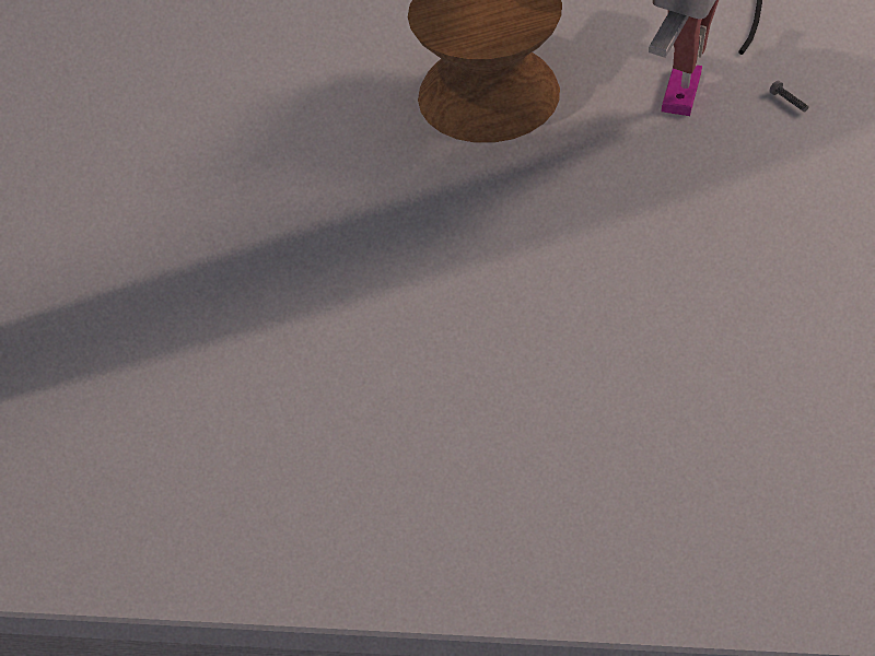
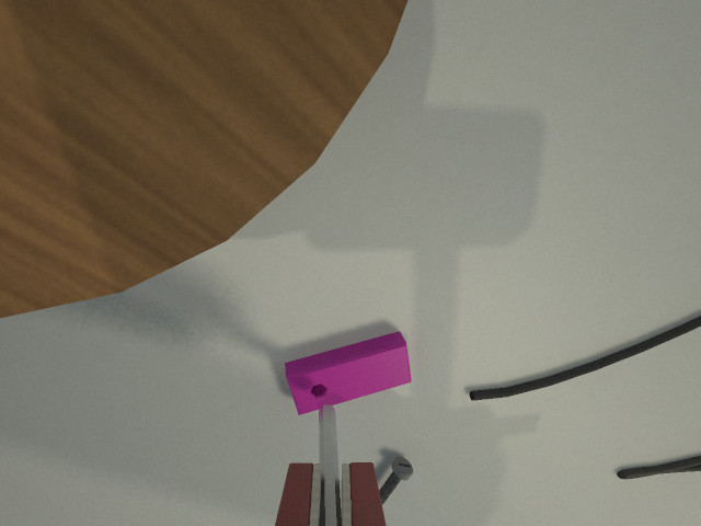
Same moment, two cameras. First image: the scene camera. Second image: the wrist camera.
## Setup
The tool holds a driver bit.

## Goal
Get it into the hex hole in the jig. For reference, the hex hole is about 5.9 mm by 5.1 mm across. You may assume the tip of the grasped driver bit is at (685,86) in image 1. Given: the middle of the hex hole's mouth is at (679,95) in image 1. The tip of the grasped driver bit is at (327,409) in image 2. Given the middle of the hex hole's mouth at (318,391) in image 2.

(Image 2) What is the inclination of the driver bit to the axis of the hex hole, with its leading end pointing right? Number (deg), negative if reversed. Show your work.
Leading end at (327,409)
30 mm back along its center line: (329,496)
If it were straight, that would be at (343,493)
The difference has a component of 13.6 px left
At about 3.75 px/mm, that's 13.6 / 3.75 = 3.6 mm
Its back end leans asin(3.6 / 30) = 7° that way, so its leading end points right
Answer: 7
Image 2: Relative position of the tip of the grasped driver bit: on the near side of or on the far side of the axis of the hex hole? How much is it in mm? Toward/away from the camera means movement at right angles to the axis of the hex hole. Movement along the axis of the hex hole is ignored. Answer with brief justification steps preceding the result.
Image 2: leading end at (327,409), hex hole at (318,391)
Image 1: leading end at (685,86), hex hole at (679,95)
Let g be the gap along the axis, d the offset away from image 2's camera, and s the offset to the right in image 2
s ≈ 1.8 mm
In image 2 it looks 6.3 mm out along the axis: 0.69 g + 0.73 d - 0.01 s = 6.3
In image 1 it looks 2.4 mm across the axis (right is positive): 0.99 d + 0.15 s = 2.4
Solving: g = 6.9 mm, d = 2.2 mm
Answer: 2.2 mm to the far side
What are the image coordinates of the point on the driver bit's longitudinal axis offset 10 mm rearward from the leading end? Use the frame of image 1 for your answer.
(686,75)
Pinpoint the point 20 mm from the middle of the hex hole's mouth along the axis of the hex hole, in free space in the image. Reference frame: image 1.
(683,71)
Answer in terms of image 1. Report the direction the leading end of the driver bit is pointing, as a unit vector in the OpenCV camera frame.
[0.13, 0.50, 0.86]
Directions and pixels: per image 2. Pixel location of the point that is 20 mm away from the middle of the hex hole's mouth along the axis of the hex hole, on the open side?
(326,437)
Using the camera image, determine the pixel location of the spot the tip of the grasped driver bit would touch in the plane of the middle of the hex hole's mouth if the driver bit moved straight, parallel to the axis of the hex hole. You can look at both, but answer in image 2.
(324,394)
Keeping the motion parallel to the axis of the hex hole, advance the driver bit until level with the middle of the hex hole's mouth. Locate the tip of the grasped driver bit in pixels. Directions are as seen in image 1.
(683,94)
